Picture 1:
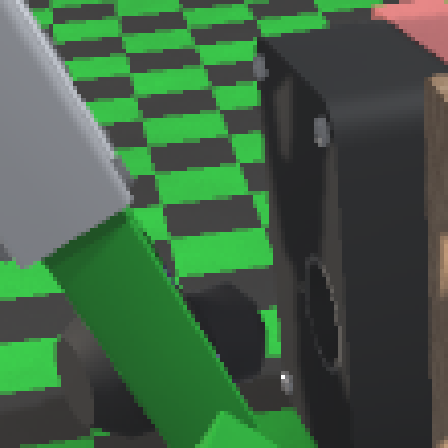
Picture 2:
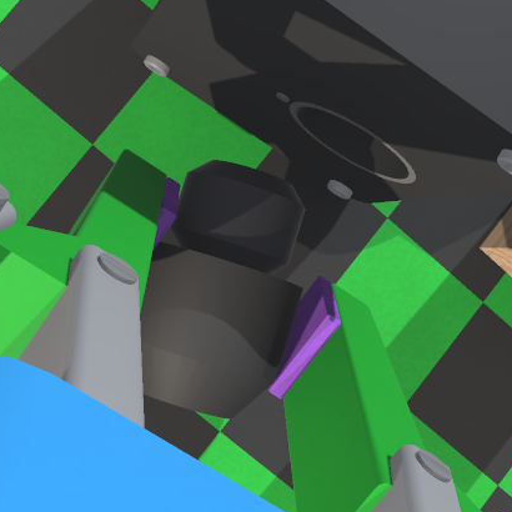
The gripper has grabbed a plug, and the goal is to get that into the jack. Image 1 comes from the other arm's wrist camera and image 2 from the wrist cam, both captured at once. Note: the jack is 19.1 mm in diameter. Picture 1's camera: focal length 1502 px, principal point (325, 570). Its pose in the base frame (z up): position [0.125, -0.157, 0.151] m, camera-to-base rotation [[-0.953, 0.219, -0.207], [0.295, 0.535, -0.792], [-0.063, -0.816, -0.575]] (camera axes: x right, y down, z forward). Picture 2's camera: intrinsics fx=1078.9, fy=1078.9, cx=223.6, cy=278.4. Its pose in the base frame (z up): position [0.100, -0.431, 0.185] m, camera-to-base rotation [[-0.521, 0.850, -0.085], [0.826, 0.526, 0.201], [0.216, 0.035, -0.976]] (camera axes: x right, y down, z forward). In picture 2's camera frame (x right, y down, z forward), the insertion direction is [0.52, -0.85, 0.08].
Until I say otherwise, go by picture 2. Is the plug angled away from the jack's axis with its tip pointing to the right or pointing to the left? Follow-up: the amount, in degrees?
Left, 14 degrees
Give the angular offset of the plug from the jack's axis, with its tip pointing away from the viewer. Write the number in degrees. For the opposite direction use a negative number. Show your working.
If it were straight, the plug would be seen about 80° from end-on
It's seen about 82° from end-on
Its tail end leans 82 - 80 = 2° away from the viewer, so its tip points toward the viewer
Answer: -2
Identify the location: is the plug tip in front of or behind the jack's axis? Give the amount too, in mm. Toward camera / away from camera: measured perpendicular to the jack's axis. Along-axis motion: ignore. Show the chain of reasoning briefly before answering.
Picture 2: tip at (251, 174), jack at (352, 143)
Picture 1: tip at (250, 327), jack at (322, 314)
Let g be the gap along the axis, d the offset away from picture 2's camera, and s the offset to the right in picture 2
s ≈ -10.3 mm
In picture 2 it looks 11.4 mm out along the axis: 0.97 g + 0.25 d + 0.01 s = 11.4
In picture 1 it looks -0.2 mm across the axis (down is positive): 0.97 d + 0.25 s = -0.2
Solving: g = 11.2 mm, d = 2.4 mm
Answer: Behind, 2.4 mm
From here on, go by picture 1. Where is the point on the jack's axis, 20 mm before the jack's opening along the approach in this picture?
(213, 335)
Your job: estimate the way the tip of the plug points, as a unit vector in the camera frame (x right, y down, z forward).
[0.85, -0.34, 0.40]
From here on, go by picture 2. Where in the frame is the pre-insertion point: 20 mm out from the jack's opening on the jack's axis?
(281, 258)
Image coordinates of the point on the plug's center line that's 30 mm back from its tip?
(191, 368)
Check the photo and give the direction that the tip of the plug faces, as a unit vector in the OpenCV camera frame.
[0.30, -0.95, 0.04]
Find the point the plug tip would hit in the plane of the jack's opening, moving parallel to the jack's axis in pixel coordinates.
(290, 110)
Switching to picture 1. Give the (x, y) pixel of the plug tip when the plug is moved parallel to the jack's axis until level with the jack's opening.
(308, 315)
